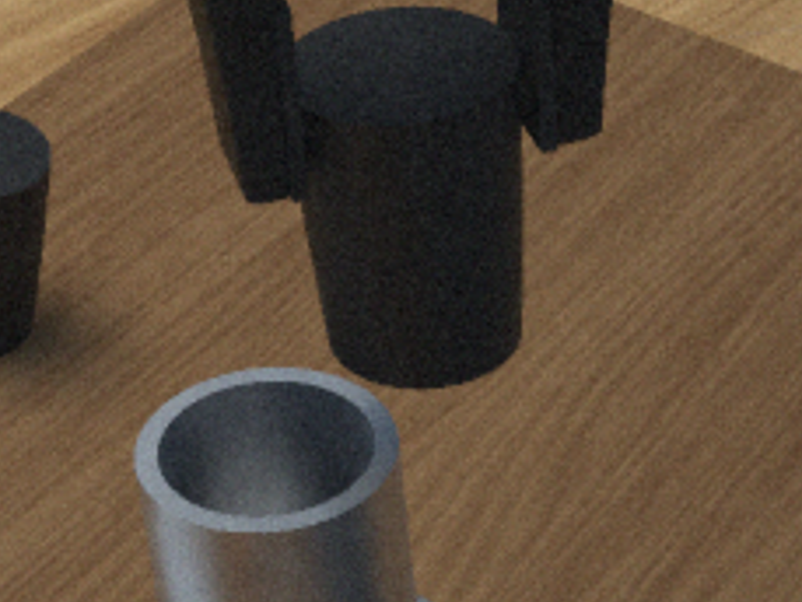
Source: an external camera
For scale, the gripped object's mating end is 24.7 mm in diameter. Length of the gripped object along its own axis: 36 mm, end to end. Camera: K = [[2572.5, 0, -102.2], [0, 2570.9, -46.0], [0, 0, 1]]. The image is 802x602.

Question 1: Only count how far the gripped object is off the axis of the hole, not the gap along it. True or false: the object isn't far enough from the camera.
False
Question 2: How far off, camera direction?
4 mm too far from the camera.
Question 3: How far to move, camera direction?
4 mm toward the camera.
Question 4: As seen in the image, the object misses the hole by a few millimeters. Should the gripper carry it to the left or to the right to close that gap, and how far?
To the left, 20 mm
